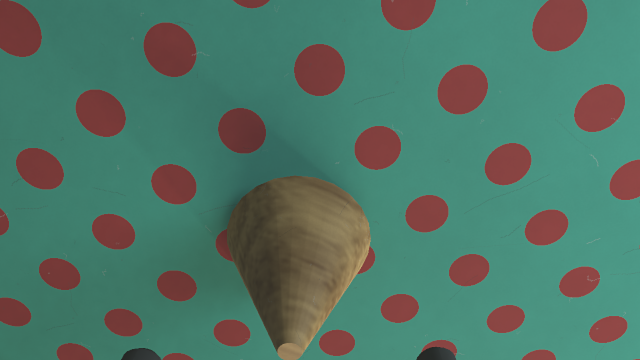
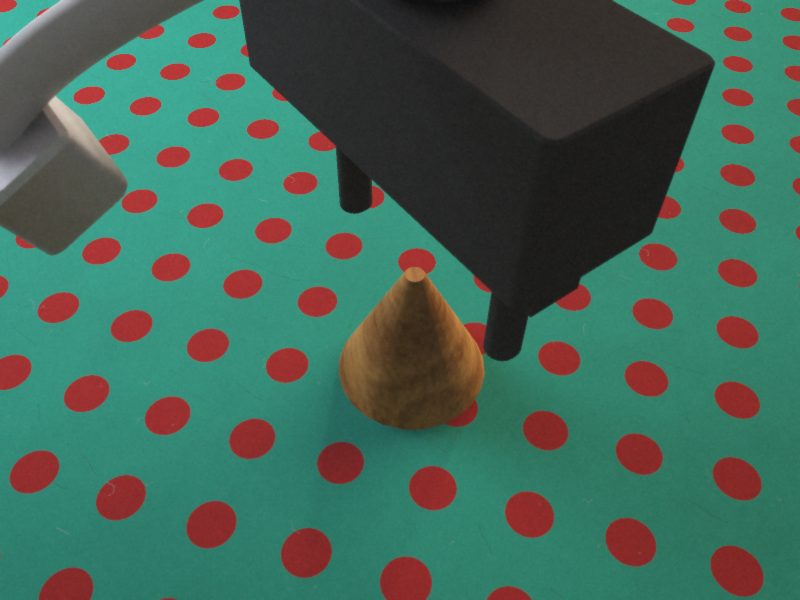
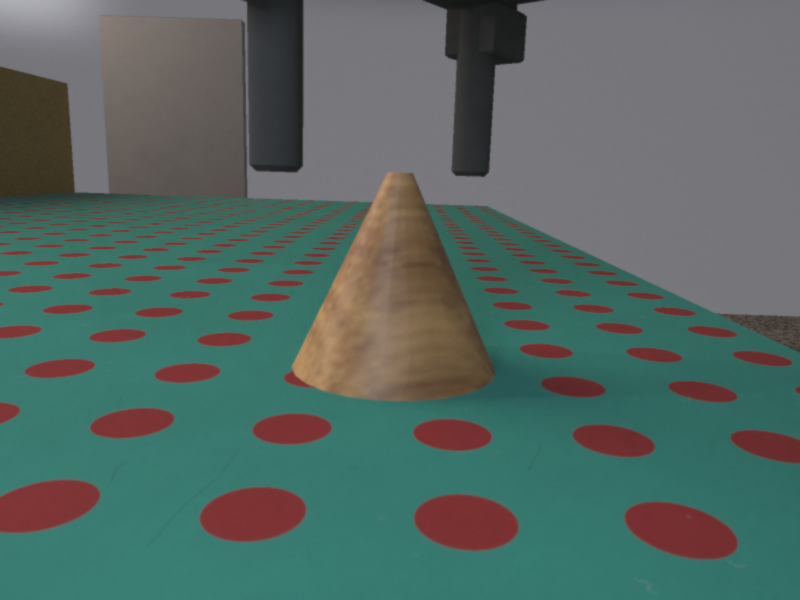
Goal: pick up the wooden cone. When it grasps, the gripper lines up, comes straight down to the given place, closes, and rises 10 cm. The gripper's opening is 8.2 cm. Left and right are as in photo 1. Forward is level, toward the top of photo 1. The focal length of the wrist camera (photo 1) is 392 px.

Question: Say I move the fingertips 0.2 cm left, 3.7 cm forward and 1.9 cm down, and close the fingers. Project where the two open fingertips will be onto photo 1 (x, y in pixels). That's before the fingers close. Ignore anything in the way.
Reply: [161, 233] and [407, 232]

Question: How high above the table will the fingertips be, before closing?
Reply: 4.4 cm

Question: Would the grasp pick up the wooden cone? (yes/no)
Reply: no
